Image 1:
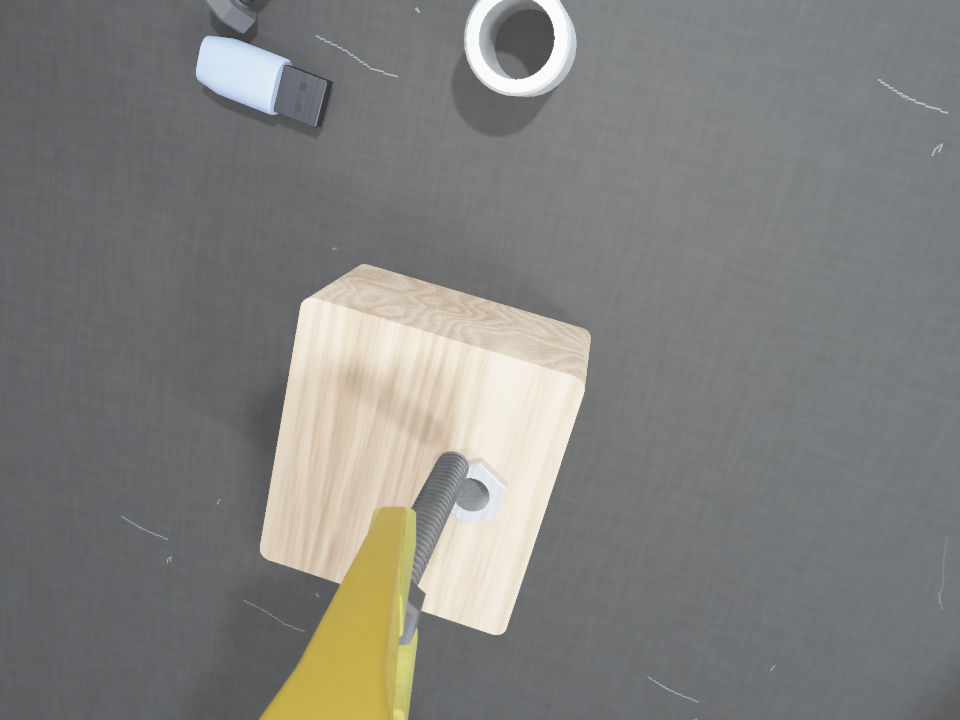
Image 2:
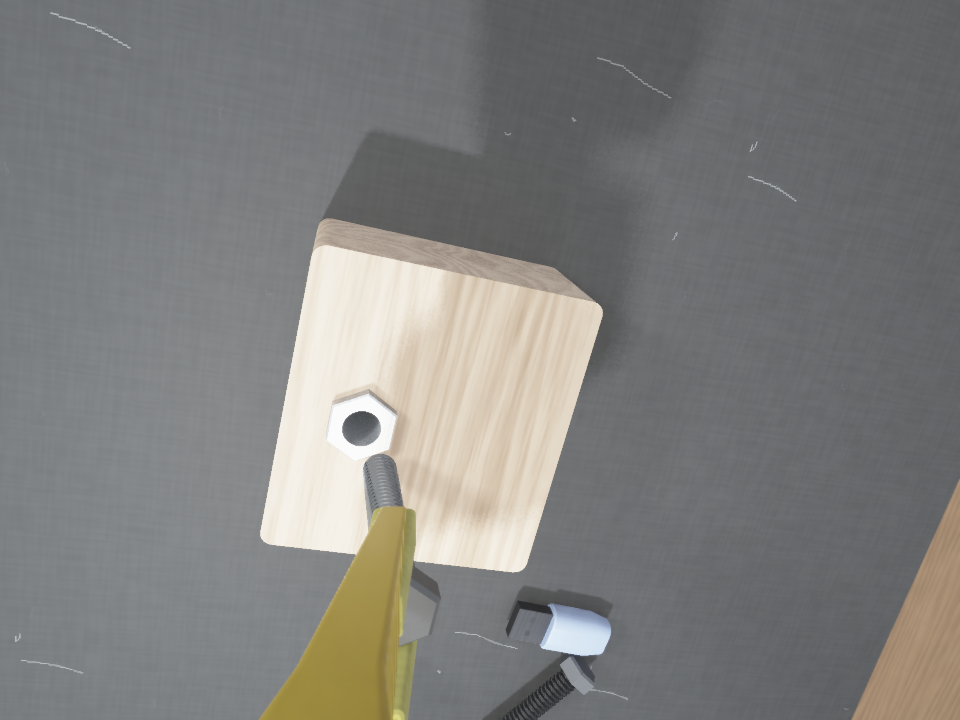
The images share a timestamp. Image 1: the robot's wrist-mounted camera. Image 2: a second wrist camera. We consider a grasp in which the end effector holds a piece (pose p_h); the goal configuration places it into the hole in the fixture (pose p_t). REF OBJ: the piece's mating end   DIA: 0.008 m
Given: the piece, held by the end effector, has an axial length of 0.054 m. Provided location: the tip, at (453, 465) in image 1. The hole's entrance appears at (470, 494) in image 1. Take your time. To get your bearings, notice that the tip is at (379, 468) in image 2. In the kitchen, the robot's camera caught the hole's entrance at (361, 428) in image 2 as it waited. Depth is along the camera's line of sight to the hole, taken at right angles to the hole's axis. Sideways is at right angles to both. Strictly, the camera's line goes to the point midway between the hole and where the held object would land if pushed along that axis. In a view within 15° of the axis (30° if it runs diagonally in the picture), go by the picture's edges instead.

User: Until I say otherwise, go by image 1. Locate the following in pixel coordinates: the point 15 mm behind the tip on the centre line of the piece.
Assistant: (437, 498)
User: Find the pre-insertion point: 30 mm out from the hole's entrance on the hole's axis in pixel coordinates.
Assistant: (443, 568)
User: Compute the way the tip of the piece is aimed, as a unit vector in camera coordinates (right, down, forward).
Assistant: [0.19, -0.33, 0.92]
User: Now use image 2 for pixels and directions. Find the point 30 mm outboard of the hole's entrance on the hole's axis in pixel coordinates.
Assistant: (364, 493)
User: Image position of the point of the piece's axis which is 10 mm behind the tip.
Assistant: (382, 488)
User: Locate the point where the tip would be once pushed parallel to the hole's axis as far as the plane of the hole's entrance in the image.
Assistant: (379, 462)
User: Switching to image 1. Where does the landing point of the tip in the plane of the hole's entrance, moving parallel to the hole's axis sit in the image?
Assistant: (455, 459)
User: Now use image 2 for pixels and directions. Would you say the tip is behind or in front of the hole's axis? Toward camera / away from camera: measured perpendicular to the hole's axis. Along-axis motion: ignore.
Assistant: behind
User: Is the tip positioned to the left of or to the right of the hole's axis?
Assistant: right
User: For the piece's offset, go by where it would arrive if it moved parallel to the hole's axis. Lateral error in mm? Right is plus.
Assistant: 3.5 mm
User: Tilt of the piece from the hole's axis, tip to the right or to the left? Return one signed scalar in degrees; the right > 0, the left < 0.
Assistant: -1
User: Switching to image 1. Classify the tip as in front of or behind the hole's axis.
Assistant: in front
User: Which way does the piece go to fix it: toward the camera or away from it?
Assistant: Away from the camera, 7.2 mm.
